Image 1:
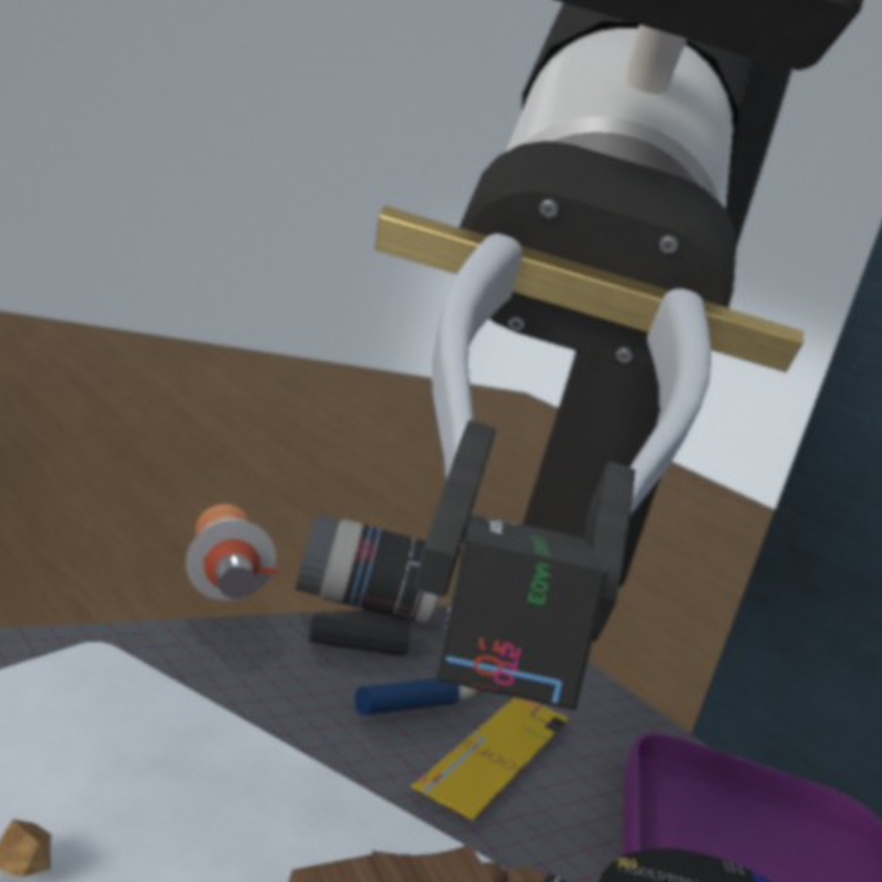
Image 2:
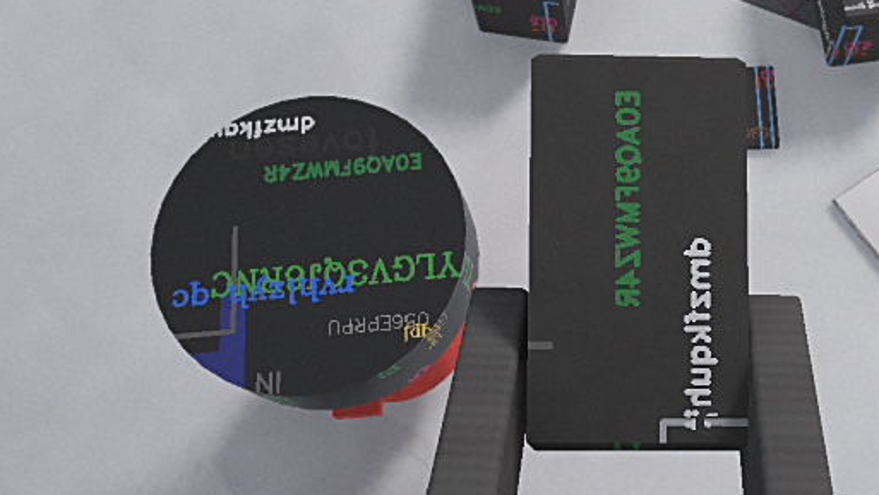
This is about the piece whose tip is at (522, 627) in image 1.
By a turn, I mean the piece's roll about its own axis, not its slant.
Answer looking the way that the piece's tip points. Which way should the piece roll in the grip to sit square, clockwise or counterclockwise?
Counterclockwise
